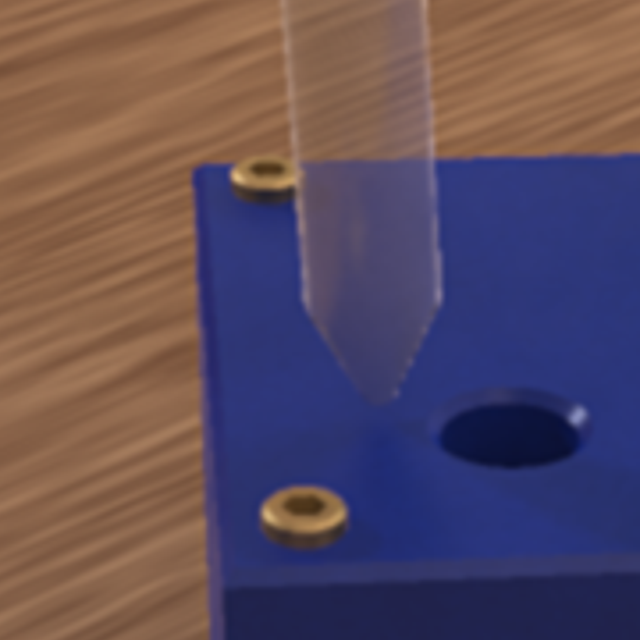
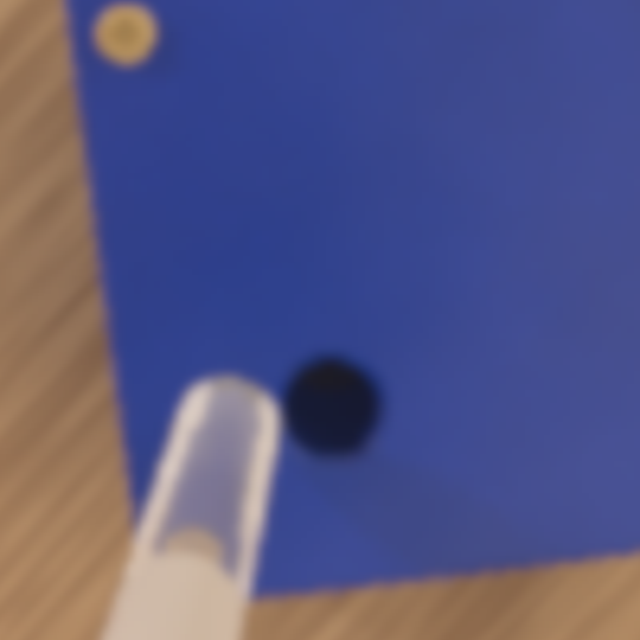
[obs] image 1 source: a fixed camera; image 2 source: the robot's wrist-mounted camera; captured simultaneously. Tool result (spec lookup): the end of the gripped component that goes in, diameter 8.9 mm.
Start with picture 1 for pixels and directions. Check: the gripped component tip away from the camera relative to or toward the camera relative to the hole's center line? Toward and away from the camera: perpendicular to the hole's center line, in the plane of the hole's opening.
away

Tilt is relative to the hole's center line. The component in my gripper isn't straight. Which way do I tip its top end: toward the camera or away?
Away from the camera.

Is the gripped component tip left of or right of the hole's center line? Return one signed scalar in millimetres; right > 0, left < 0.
-8.9
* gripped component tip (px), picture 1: (378, 395)
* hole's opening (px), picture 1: (510, 426)
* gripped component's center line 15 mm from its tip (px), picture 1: (367, 210)
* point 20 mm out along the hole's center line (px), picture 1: (515, 155)
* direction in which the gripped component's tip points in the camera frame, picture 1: [0.00, 0.73, 0.69]
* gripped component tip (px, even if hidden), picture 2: (235, 399)
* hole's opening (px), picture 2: (330, 410)
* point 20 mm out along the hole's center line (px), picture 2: (331, 446)
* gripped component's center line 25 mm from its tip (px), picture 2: (211, 489)
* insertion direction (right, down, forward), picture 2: [0.05, -0.12, 0.99]
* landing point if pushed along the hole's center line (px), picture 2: (235, 397)
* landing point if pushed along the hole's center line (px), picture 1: (378, 414)

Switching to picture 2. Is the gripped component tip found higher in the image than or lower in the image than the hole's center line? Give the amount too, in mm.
higher, 1.2 mm

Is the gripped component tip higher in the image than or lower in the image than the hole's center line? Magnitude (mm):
higher, 1.2 mm
